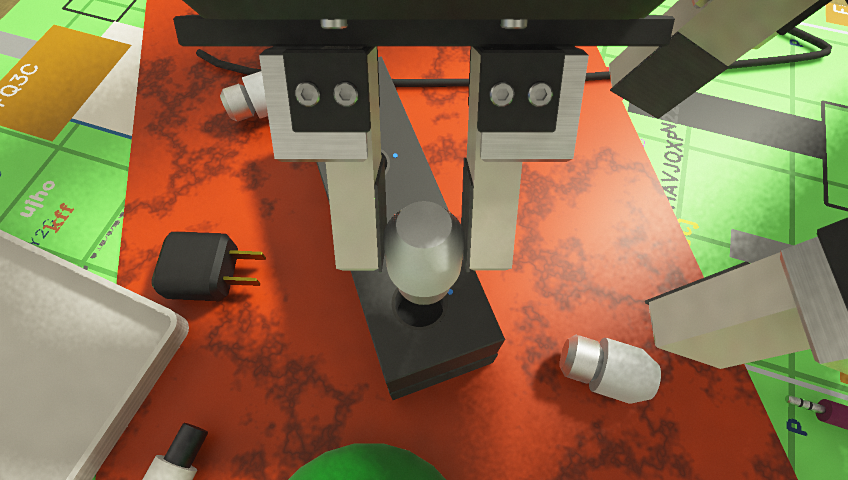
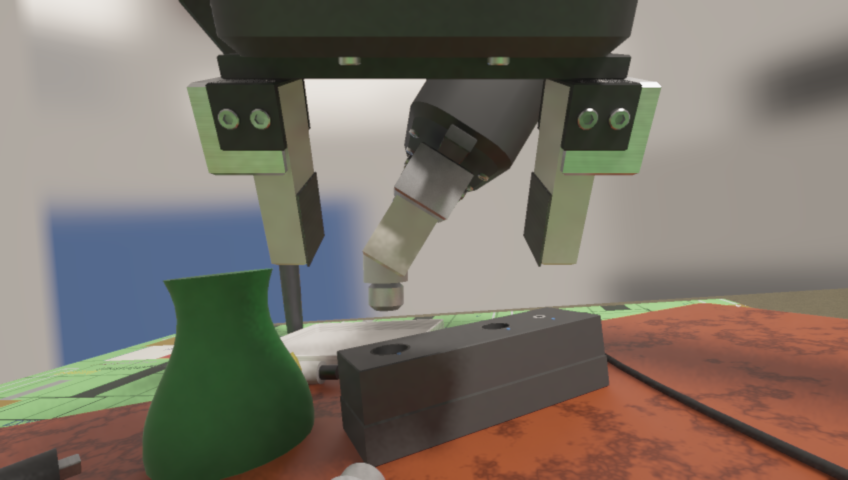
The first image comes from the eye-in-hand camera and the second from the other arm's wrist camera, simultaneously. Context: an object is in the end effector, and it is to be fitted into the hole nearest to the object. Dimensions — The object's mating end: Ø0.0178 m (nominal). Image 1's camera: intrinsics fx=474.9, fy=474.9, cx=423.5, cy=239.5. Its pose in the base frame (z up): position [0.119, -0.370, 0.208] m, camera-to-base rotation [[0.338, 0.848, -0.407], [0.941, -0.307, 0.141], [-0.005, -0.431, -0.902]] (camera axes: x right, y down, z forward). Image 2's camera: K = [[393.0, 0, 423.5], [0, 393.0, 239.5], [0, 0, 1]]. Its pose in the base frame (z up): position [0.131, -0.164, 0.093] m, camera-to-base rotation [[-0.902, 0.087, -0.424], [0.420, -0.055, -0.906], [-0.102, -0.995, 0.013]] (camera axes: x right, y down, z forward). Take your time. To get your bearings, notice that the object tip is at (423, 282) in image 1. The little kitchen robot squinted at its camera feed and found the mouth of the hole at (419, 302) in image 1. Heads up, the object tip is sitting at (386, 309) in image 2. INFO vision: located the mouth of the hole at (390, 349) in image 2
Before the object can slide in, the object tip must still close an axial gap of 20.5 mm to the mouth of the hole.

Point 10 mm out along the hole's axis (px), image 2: (388, 329)
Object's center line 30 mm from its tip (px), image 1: (423, 235)
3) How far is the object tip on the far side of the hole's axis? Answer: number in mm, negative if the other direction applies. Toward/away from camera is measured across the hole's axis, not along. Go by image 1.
0
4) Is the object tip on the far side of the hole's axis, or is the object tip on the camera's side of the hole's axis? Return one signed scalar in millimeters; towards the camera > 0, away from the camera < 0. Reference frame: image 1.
0
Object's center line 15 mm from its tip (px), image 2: (385, 279)
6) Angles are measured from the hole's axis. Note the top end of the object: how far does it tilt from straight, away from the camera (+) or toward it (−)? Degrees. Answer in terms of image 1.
5°
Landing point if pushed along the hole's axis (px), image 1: (424, 302)
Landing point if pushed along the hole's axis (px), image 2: (390, 350)
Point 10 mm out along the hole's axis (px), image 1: (419, 293)
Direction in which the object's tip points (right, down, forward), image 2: [0.02, 1.00, -0.02]
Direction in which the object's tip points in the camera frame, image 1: [0.00, 0.50, 0.86]
